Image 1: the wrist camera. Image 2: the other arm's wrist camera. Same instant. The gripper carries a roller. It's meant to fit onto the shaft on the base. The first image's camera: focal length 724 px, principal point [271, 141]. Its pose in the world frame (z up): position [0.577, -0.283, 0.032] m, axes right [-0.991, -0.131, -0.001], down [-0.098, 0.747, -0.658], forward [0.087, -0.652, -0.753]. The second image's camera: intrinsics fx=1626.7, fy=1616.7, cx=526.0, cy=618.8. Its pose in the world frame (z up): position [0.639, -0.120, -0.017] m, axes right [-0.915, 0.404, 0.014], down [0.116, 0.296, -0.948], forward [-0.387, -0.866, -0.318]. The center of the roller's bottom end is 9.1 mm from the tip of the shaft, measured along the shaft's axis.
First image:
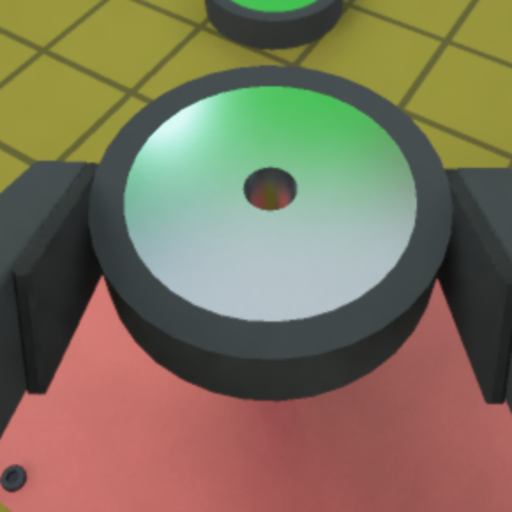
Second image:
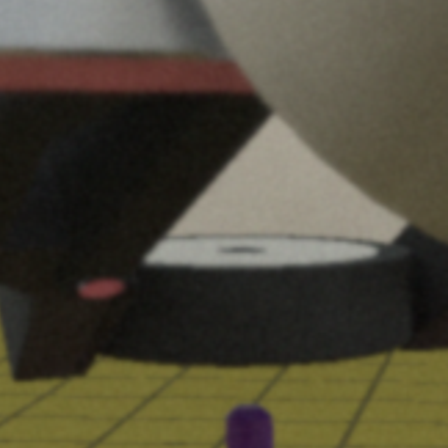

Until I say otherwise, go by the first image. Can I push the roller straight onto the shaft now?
Yes. It's lined up and straight, so slide it straight on.
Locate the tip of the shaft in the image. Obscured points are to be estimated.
[270, 276]
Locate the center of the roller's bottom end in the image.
[270, 242]
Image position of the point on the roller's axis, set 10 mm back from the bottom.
[270, 198]
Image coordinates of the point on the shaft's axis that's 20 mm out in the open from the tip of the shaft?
[270, 193]
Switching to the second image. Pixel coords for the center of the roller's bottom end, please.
[245, 340]
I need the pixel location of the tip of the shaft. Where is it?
[248, 406]
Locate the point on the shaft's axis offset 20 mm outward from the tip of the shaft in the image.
[242, 258]
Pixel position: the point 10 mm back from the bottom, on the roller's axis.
[242, 266]
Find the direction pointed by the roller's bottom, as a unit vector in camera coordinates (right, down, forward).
[-0.01, 0.95, 0.32]
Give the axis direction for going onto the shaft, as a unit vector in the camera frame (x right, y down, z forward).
[-0.01, 0.95, 0.32]
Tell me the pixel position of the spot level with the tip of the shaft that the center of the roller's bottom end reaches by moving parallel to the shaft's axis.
[248, 406]
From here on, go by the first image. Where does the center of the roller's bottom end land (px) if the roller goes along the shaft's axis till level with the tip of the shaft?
[270, 276]
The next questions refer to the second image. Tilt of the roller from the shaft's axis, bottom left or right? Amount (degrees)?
0°
